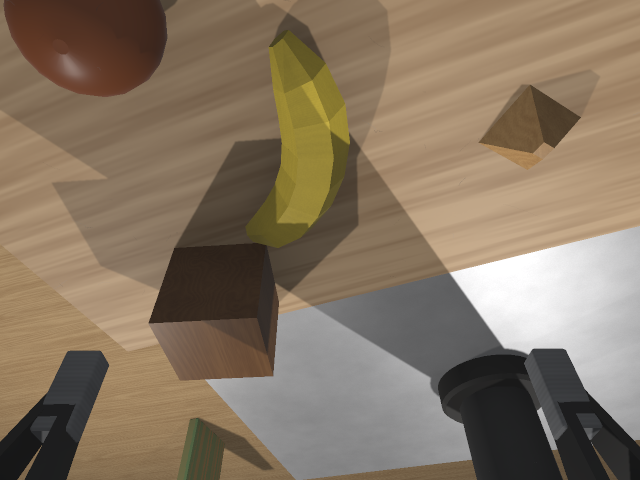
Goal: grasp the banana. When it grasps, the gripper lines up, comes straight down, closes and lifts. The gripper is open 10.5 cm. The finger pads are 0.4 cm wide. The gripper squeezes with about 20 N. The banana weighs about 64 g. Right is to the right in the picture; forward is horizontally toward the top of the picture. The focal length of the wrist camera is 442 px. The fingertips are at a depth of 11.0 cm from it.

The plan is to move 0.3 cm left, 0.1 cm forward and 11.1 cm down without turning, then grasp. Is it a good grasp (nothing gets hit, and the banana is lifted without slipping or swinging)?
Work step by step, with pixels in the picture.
Open fingertips: (188, 132) and (430, 131)
Their height above the table: 3.2 cm
Way in: clear.
Between the pads: nothing. They close 0.4 cm short of it.
Answer: No
